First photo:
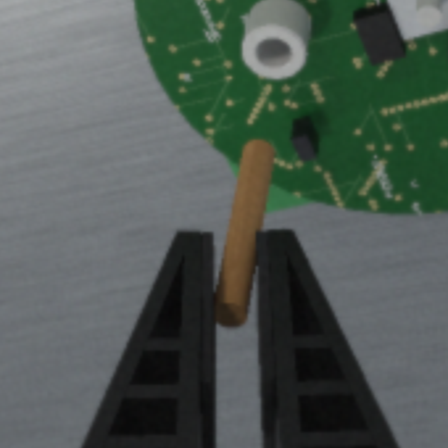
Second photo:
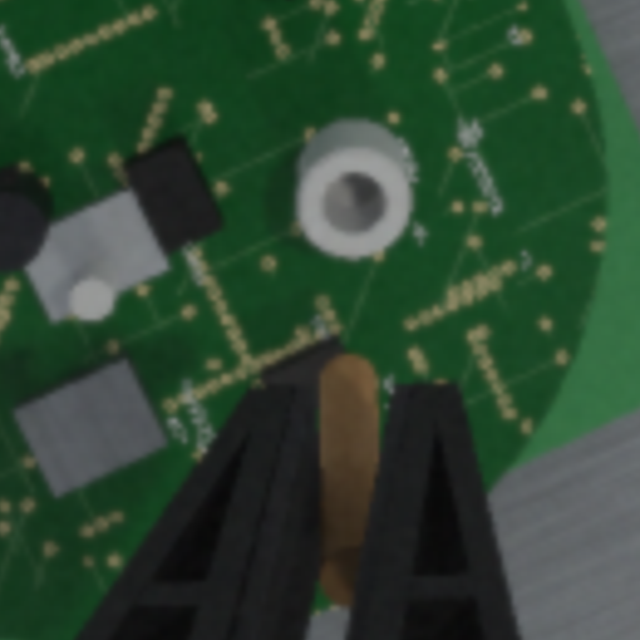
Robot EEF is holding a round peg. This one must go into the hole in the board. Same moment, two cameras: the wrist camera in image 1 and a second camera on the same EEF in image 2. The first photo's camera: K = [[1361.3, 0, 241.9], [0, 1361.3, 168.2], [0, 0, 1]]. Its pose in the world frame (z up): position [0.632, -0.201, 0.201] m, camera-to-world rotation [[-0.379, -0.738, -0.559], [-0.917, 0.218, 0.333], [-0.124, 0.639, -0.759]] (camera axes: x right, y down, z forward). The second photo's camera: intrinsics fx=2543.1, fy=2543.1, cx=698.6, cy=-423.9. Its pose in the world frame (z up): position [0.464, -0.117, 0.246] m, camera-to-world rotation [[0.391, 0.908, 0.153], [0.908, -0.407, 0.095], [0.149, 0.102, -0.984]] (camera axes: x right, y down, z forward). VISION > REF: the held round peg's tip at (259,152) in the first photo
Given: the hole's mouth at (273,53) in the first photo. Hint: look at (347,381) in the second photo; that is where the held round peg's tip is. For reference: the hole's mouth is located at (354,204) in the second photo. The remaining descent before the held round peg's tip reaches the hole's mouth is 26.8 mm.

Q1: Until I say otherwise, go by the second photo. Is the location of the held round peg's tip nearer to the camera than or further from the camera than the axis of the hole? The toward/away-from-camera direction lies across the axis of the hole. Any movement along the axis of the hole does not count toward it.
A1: further
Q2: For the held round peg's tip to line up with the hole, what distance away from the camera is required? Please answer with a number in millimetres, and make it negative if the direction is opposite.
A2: -4
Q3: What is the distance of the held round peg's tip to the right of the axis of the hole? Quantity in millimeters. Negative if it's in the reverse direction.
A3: -1
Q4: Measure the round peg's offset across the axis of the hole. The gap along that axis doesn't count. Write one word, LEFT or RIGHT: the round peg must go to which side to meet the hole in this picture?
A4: RIGHT
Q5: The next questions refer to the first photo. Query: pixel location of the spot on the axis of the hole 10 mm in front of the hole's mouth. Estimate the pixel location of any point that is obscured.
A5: (266,95)
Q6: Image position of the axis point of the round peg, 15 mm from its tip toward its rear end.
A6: (244,231)
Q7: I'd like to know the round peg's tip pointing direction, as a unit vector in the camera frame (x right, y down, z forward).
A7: [0.12, -0.64, 0.76]
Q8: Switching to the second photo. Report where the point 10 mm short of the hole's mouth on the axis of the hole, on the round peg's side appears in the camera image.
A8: (356,248)
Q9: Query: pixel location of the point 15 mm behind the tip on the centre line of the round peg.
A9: (350,475)
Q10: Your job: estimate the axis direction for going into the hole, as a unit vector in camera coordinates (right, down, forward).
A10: [-0.15, -0.10, 0.98]
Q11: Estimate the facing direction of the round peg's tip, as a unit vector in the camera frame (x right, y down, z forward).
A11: [-0.15, -0.10, 0.98]
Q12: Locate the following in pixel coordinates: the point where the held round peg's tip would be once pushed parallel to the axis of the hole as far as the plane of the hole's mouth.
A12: (343,247)
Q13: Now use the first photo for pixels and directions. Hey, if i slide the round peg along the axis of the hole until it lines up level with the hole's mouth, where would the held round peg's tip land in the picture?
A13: (280,33)
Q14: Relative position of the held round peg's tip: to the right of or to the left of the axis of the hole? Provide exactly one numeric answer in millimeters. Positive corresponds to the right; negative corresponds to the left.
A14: 0
